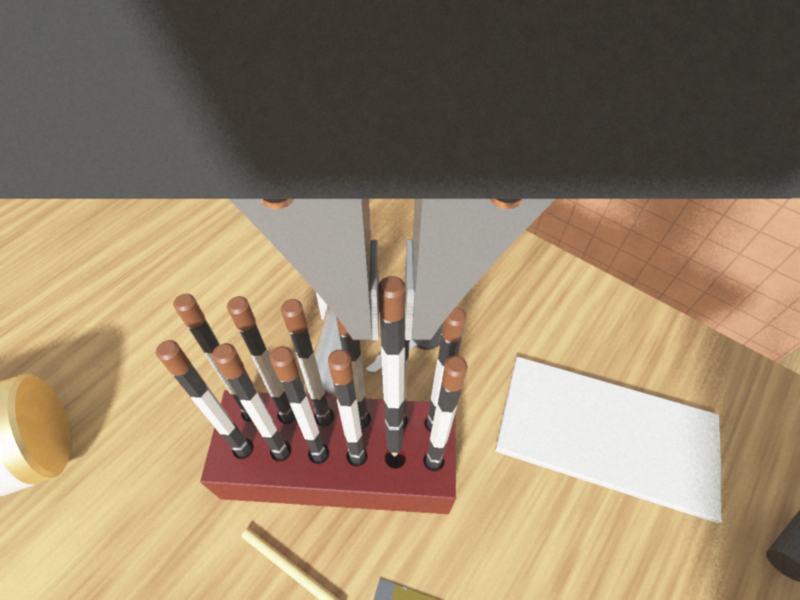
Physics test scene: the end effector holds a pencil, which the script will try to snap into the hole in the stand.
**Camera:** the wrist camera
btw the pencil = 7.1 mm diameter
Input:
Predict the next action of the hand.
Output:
It's lined up and straight, so slide it straight in.
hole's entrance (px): (395, 457)
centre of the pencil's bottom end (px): (394, 455)
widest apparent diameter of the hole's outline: 22 px
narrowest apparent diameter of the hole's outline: 21 px
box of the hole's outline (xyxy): [384, 447, 406, 468]
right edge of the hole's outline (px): (406, 458)
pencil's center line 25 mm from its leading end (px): (394, 435)
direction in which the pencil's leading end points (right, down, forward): [0.01, 0.58, 0.81]
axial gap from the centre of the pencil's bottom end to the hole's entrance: 1.6 mm
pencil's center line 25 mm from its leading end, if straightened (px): (395, 437)
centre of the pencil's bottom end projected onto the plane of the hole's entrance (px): (394, 456)
